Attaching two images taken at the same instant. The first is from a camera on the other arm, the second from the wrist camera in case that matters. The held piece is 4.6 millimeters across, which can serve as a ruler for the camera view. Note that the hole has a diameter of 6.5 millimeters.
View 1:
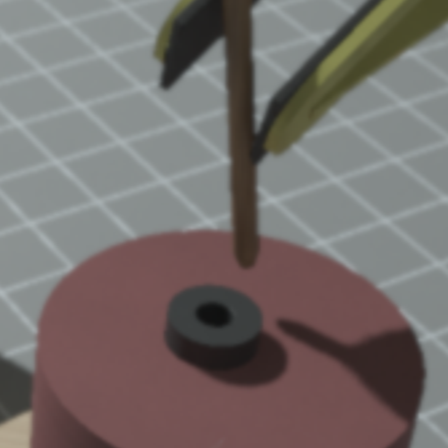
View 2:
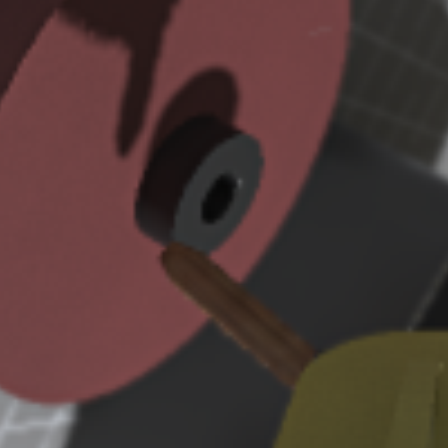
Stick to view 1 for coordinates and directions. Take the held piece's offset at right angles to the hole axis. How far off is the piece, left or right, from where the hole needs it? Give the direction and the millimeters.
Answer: 4.0 mm right
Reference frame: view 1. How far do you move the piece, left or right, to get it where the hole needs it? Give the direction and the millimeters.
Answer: 4.0 mm left
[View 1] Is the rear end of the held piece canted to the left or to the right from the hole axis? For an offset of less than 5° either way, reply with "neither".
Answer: Left
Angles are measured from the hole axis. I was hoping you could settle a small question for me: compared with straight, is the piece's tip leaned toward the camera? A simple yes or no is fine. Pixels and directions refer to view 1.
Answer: Yes
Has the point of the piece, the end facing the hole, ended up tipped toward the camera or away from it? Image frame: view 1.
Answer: Toward the camera
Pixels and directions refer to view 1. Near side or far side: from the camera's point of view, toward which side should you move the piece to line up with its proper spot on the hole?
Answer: Near side
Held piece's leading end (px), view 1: (246, 265)
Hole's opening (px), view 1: (215, 314)
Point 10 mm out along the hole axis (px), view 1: (221, 267)
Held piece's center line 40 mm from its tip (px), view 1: (239, 48)
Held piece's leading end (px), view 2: (168, 251)
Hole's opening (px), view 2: (220, 198)
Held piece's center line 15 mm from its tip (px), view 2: (271, 341)
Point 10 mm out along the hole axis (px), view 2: (291, 237)
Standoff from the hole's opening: 2.6 mm
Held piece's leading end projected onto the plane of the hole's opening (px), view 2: (149, 240)
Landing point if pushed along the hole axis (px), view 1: (244, 277)
